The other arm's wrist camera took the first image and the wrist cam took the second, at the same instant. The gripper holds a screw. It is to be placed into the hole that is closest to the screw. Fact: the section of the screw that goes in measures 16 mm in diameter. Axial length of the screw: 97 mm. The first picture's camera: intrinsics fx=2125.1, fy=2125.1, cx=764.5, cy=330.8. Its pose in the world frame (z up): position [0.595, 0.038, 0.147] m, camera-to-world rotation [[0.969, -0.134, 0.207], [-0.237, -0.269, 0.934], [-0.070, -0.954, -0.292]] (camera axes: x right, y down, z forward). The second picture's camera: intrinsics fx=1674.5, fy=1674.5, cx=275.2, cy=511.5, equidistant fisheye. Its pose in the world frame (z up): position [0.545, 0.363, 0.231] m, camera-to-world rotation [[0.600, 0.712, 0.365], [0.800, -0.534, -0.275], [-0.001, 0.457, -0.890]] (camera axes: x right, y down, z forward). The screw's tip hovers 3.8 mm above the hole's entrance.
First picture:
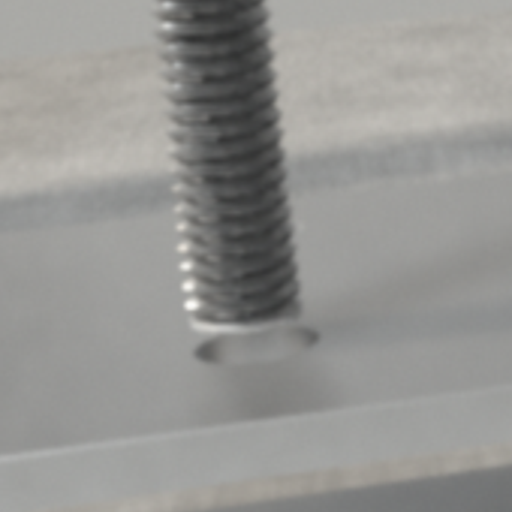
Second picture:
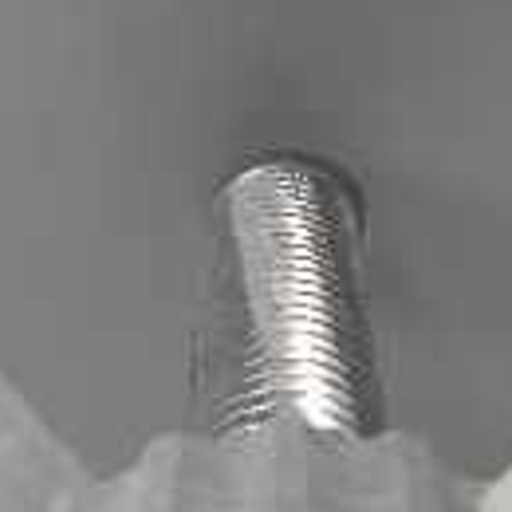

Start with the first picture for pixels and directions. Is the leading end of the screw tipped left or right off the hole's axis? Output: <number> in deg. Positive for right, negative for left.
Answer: -1.7
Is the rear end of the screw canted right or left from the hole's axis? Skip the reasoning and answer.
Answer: right
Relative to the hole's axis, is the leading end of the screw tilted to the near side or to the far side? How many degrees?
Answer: 1.3° to the far side
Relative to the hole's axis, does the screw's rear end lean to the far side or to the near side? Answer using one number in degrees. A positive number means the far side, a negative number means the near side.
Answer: -1.3
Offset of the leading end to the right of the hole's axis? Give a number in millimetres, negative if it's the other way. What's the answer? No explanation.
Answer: -1
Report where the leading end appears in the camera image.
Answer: (246, 319)
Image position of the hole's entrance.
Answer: (257, 344)
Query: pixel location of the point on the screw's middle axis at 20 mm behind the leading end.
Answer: (230, 179)
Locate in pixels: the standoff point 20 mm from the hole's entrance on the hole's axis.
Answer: (236, 205)
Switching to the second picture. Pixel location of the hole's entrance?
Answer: (287, 229)
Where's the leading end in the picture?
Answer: (283, 234)
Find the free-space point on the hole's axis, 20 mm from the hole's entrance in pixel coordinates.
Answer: (289, 294)
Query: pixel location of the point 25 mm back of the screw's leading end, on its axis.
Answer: (284, 329)
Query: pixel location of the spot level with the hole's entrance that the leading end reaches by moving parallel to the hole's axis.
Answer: (282, 223)
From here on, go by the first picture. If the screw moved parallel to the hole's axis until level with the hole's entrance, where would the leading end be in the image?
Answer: (250, 345)
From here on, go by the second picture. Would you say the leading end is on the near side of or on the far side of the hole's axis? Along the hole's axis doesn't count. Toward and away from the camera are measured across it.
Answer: near side
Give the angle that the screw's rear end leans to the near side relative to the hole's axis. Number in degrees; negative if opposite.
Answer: -2.1
